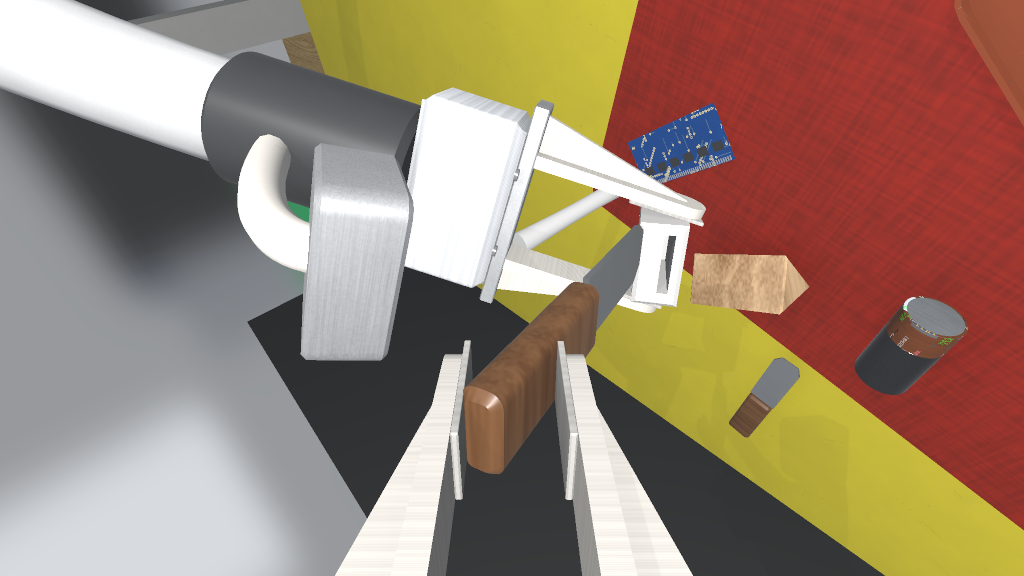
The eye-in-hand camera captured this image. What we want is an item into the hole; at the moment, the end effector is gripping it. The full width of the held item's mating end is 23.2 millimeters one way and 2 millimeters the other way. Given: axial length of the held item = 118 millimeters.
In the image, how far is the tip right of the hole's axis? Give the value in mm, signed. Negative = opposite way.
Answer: -9.8
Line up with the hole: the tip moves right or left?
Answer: right
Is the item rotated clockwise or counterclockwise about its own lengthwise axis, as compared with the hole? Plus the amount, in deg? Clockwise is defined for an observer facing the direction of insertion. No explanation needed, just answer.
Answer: 0 deg
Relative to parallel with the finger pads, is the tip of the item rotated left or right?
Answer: right
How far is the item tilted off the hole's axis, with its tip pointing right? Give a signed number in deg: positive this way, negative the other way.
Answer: 14
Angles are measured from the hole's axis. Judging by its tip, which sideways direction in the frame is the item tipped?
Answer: Right
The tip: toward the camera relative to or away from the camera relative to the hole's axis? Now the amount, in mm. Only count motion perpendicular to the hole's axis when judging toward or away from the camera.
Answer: toward, 9.8 mm
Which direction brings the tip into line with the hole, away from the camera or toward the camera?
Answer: away
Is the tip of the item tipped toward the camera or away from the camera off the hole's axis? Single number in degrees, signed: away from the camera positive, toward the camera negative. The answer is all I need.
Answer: 2
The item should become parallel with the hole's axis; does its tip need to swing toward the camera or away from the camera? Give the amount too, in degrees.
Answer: toward, 2 deg
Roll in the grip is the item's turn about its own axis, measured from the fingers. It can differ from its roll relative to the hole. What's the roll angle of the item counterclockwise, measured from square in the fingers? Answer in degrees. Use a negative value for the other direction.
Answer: 0
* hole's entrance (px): (665, 265)
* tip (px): (640, 247)
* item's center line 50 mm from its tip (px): (595, 299)
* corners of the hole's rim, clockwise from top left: (664, 235), (676, 236), (667, 294), (656, 292)
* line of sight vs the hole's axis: 24 deg
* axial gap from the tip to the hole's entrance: 4.4 mm
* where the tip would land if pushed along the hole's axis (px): (640, 243)
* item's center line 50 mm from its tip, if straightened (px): (636, 308)
